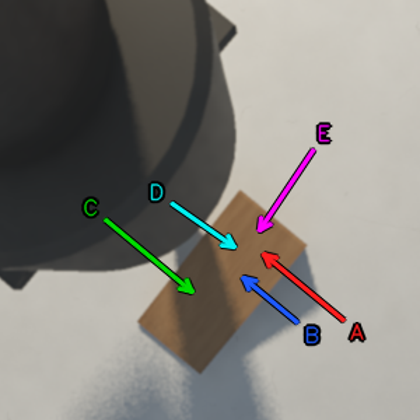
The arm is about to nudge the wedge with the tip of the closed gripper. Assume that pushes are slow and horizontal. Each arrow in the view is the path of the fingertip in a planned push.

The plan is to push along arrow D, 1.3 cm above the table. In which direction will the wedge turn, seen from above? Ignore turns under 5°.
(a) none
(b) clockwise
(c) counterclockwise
b
